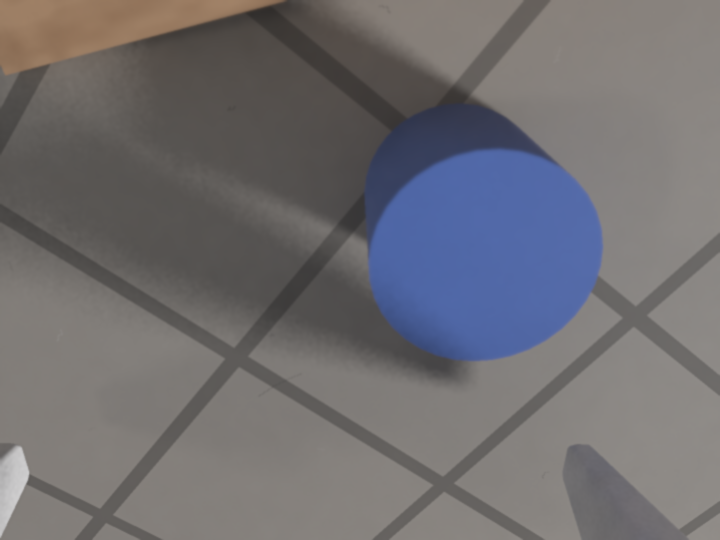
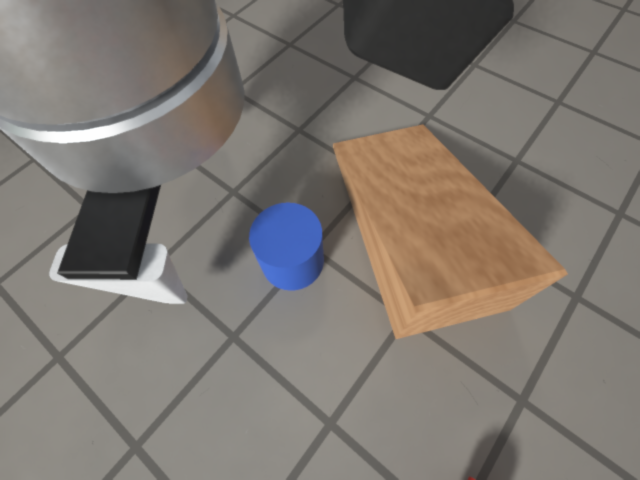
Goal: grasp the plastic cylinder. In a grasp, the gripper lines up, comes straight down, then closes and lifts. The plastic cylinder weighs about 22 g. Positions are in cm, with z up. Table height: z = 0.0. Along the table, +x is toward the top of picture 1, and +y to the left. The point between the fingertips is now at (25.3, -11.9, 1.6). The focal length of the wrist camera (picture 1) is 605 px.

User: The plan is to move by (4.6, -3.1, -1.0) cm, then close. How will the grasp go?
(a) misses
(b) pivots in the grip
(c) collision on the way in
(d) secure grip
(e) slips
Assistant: d

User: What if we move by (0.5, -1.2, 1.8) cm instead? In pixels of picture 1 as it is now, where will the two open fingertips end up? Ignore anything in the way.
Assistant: (37, 517) and (676, 516)

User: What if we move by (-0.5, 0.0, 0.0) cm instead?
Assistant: (31, 479) and (561, 480)
